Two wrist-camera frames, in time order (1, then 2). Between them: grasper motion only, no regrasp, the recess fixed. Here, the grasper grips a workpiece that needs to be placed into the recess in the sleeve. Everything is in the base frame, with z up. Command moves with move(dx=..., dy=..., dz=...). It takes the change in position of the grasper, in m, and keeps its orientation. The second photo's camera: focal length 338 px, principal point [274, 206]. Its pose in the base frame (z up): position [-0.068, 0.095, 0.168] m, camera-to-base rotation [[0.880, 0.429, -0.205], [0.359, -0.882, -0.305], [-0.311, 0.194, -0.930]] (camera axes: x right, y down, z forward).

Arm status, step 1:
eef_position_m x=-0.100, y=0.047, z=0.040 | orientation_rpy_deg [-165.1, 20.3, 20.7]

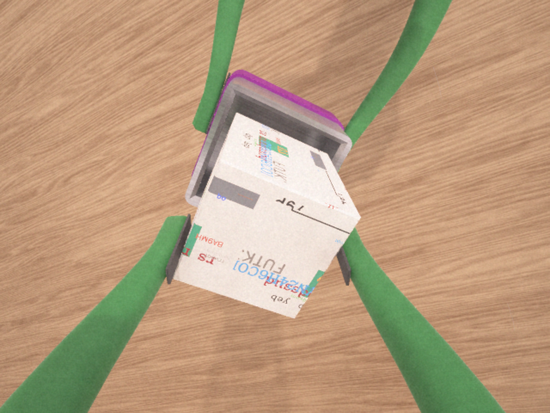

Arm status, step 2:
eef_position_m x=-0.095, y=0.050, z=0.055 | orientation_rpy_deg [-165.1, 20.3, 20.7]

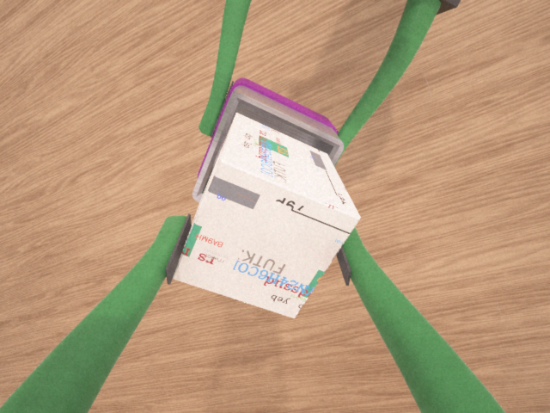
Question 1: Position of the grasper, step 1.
x=-0.100, y=0.047, z=0.040

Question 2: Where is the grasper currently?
x=-0.095, y=0.050, z=0.055
